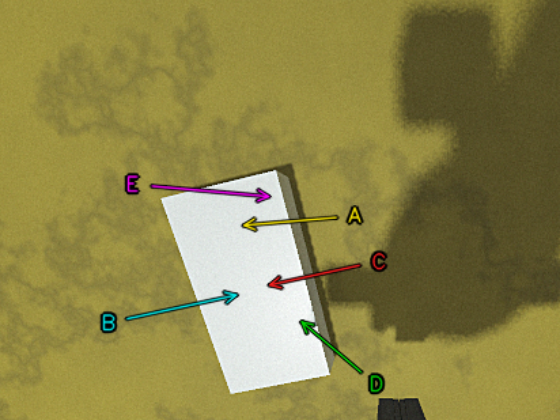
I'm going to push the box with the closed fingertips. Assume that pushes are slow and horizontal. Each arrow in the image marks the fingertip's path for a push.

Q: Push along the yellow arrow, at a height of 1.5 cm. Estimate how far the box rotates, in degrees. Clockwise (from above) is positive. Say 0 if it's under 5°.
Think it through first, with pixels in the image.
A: The push goes from (336, 217) to (244, 225).
In the image, it goes mostly left.
The center of mass is at (258, 288).
The push's line passes above the center of mass.
Pushing left, above the center of mass, turns it counterclockwise.
Answer: -29
